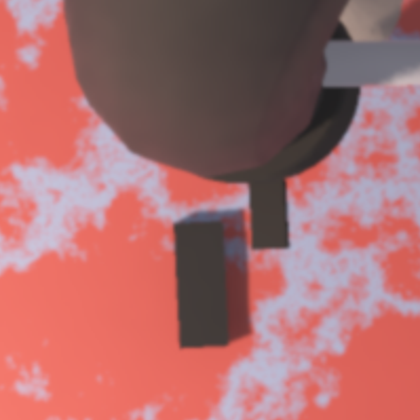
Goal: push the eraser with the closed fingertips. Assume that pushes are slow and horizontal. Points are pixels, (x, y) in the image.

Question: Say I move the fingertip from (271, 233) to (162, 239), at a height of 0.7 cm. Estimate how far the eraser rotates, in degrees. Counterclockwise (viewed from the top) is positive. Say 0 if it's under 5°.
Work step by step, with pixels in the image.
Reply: In the image, it goes mostly left.
The center of mass is at (201, 284).
The push's line passes above the center of mass.
Pushing left, above the center of mass, turns it counterclockwise.
Answer: 53
